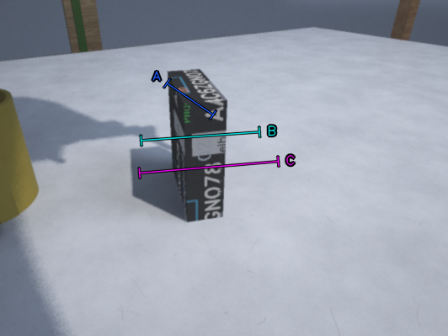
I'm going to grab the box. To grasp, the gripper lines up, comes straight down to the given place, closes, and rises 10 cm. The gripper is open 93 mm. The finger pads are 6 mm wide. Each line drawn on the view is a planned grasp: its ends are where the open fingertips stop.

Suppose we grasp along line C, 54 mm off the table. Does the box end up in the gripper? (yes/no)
no
